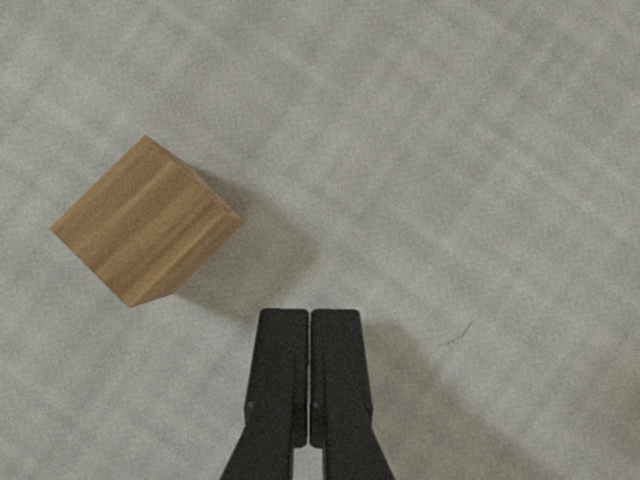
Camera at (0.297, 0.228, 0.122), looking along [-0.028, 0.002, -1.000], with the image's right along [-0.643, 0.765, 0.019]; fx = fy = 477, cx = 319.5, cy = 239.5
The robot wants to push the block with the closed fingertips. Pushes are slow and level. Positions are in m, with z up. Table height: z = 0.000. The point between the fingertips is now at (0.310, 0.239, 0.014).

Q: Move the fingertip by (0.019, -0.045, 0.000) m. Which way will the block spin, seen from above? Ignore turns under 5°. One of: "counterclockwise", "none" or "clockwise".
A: clockwise

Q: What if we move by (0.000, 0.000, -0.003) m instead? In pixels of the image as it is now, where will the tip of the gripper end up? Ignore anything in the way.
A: (309, 326)

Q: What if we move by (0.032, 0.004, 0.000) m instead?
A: (231, 449)
